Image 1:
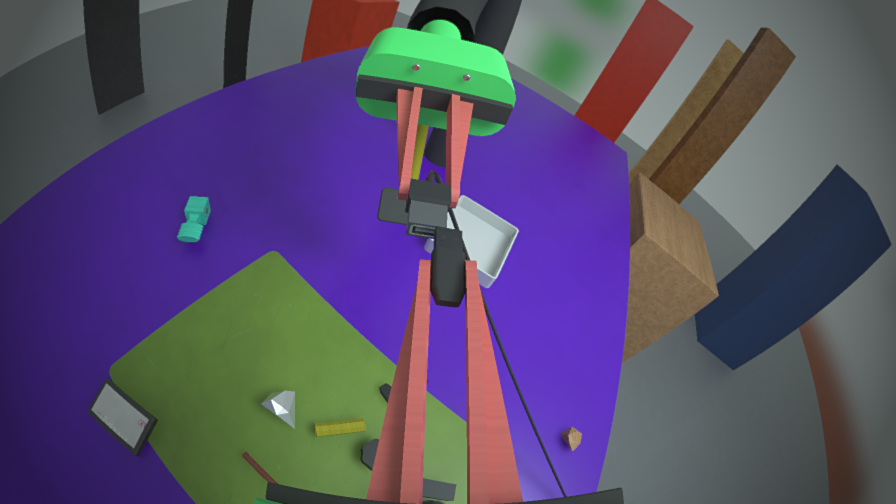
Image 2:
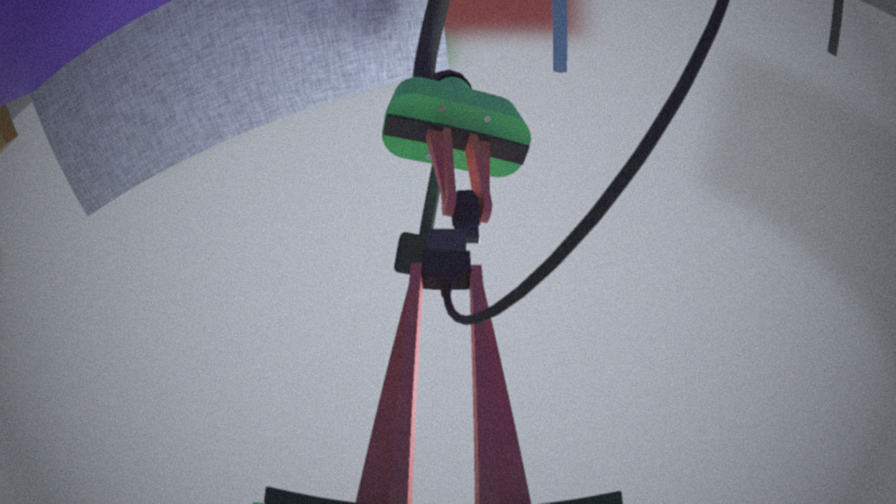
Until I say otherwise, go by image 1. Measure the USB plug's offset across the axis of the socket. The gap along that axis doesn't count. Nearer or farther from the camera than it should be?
nearer
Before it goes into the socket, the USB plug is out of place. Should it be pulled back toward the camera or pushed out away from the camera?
Pushed out
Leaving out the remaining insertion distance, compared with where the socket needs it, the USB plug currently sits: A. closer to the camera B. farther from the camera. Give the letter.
A
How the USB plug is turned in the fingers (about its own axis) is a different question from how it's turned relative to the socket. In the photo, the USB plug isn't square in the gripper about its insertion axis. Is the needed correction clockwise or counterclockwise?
Counterclockwise
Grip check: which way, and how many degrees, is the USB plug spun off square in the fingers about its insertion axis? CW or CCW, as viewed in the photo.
CW 16°
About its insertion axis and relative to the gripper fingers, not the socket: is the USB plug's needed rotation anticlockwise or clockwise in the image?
anticlockwise
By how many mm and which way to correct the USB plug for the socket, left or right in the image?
9.8 mm left
